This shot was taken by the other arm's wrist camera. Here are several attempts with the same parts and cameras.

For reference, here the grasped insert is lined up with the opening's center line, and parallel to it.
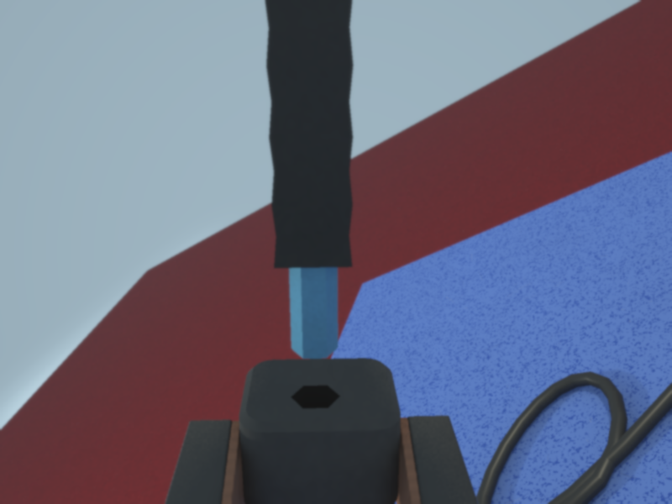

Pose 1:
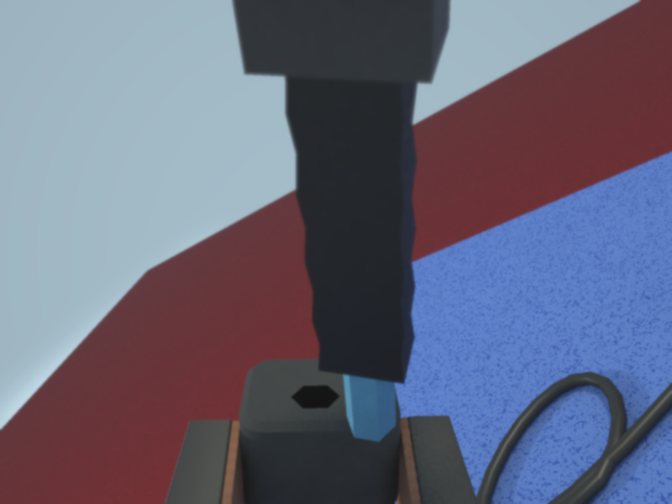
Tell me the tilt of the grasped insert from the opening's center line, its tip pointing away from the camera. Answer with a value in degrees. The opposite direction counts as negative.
21
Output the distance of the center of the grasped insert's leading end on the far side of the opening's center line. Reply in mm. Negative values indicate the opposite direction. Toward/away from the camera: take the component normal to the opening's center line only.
-9.9
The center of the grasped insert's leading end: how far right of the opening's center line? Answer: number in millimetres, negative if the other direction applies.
9.2
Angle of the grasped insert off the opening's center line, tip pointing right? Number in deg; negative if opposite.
3
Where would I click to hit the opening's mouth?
(315, 396)

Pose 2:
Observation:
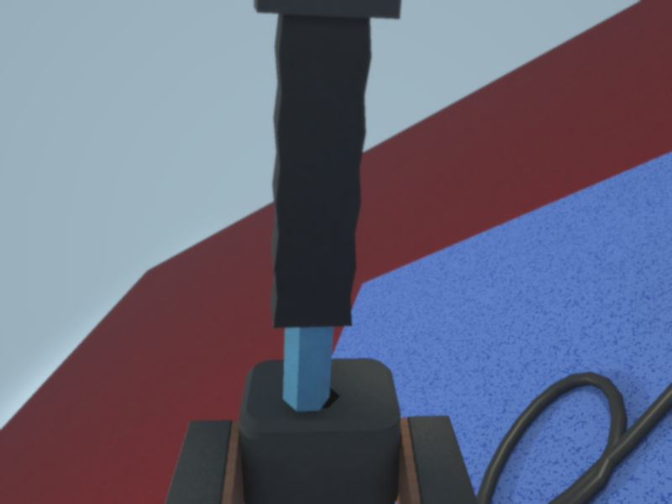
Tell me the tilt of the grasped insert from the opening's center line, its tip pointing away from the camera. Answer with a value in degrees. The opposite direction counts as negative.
4
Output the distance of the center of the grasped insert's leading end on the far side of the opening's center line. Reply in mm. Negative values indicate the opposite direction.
-2.7
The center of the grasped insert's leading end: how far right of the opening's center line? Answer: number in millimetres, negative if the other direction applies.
-1.6
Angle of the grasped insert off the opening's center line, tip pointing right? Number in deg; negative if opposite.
-3
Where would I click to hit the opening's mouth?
(315, 396)

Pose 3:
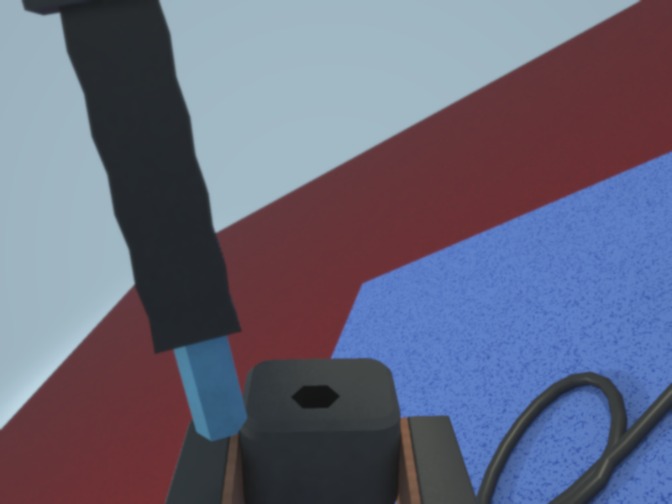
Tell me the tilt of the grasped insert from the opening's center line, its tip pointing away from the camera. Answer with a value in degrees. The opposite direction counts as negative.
-1
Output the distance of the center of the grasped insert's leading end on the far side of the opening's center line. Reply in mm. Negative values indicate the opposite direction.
-12.2
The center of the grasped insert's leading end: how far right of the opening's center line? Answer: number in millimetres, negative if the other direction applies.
-15.2
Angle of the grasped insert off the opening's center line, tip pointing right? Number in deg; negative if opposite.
9
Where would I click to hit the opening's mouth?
(315, 396)
